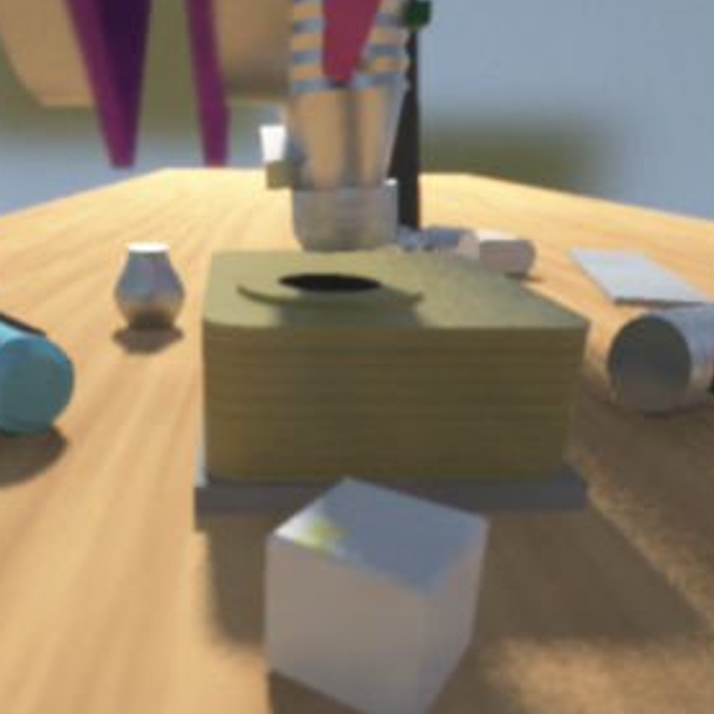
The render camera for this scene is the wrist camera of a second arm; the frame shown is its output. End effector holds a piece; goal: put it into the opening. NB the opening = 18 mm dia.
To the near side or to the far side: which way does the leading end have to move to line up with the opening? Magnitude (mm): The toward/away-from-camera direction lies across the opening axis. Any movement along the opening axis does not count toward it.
Can't tell exactly from this view: probably between 6 mm to the near side and 5 mm to the far side. A closer look or another angle would help.
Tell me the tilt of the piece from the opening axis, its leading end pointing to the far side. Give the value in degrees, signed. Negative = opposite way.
0
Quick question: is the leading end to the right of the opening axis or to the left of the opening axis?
Right
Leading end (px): [344, 246]
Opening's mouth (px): [329, 282]
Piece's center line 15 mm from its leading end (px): [341, 152]
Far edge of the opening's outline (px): [330, 273]
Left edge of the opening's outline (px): [277, 280]
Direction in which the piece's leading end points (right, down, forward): [0.07, 0.92, 0.38]
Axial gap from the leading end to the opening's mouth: 6 mm
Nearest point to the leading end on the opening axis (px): [331, 248]
